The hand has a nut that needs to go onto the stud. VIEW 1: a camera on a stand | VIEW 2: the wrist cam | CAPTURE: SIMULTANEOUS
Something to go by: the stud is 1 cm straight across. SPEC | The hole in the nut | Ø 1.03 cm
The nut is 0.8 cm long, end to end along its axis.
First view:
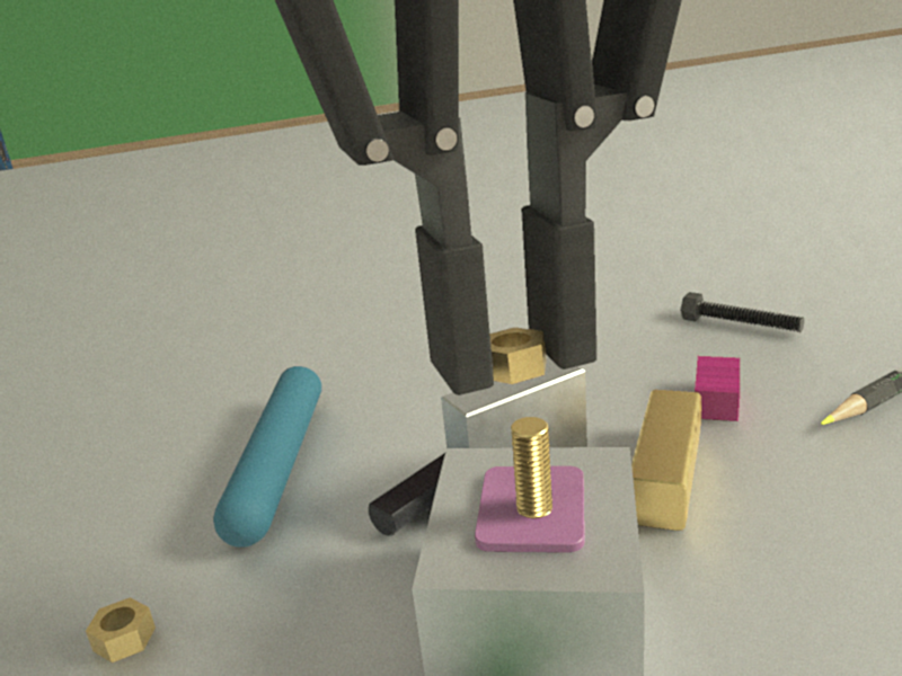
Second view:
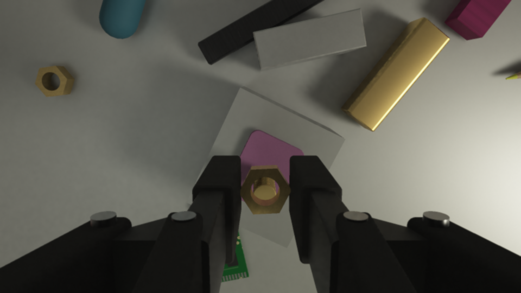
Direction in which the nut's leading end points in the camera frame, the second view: [0.02, -0.10, 0.99]
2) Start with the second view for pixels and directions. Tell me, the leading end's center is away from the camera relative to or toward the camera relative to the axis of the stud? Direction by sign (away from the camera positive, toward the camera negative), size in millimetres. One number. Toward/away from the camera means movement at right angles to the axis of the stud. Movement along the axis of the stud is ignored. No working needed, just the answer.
-8.1
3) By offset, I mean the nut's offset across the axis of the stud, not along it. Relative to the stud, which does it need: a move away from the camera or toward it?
away
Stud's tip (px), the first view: [529, 425]
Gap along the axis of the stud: 12.5 mm
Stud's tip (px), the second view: [264, 196]
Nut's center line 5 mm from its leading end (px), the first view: [512, 352]
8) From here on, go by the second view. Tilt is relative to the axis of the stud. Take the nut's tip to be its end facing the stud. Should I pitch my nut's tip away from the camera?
No.
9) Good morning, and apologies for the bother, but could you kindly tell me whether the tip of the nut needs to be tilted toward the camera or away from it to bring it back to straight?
Toward
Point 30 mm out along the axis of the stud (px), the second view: [265, 225]
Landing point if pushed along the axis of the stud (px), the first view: [517, 411]
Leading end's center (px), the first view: [514, 370]
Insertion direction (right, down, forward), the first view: [0.09, 0.90, 0.43]
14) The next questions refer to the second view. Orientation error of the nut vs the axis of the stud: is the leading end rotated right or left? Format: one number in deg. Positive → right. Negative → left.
+0.7
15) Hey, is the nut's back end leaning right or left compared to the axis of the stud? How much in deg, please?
Left, 0.7°
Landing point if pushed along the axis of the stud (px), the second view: [264, 177]
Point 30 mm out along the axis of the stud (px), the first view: [522, 320]
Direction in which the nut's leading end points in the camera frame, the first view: [0.13, 0.92, 0.36]
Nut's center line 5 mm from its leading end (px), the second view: [265, 189]
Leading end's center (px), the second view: [265, 186]
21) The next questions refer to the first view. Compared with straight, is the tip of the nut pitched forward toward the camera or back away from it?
The tip is pitched forward toward the camera.
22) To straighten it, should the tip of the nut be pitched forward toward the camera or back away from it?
The tip should be pitched back away from the camera.
